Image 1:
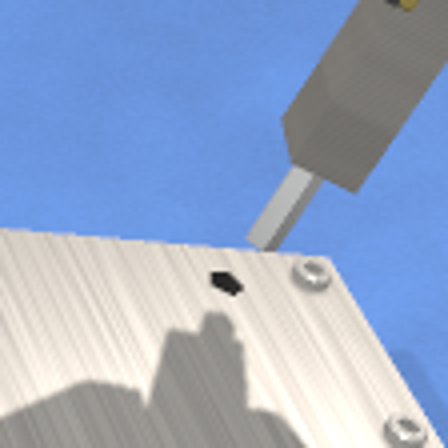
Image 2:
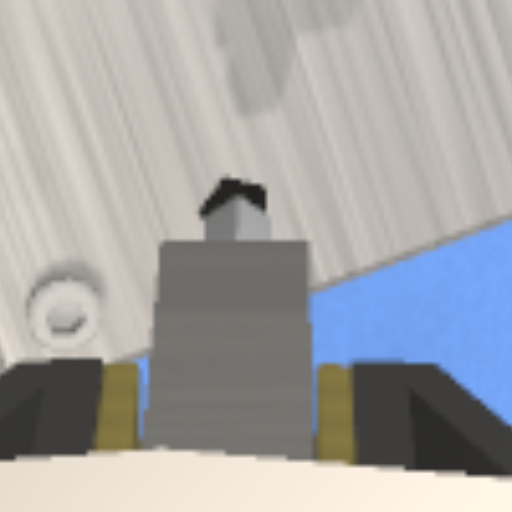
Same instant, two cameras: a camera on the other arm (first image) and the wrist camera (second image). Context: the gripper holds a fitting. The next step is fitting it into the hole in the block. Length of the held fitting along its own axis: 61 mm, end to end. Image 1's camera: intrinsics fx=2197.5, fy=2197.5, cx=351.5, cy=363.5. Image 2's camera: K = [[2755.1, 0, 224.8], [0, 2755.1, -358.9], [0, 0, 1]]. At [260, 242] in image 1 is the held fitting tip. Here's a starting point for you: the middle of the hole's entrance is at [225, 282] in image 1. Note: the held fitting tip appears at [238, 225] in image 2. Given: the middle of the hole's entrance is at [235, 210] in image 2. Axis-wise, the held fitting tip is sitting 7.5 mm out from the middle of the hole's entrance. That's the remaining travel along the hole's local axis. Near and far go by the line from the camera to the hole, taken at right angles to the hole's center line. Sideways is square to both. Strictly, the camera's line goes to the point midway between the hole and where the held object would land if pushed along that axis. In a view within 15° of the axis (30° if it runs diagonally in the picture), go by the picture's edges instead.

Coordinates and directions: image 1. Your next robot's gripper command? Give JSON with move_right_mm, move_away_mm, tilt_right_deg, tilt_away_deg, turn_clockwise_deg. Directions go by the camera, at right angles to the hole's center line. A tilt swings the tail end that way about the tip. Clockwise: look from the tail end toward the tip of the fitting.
{"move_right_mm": -1.6, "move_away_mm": 1.8, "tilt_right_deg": -9, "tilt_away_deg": -6, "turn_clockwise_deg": -18}
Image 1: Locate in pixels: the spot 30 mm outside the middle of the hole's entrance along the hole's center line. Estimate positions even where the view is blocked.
[327, 57]
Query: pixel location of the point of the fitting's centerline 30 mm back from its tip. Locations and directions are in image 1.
[409, 20]
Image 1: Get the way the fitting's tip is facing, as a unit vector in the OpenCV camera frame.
[-0.53, 0.74, 0.42]
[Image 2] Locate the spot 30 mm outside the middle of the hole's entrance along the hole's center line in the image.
[328, 435]
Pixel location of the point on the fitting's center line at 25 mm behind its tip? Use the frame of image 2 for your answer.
[230, 446]
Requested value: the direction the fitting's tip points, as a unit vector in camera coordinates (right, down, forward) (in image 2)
[0.02, -0.24, 0.97]
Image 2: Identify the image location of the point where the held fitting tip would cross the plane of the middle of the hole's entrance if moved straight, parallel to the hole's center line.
[218, 177]
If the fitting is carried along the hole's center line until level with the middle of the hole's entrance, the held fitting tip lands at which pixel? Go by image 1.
[235, 296]
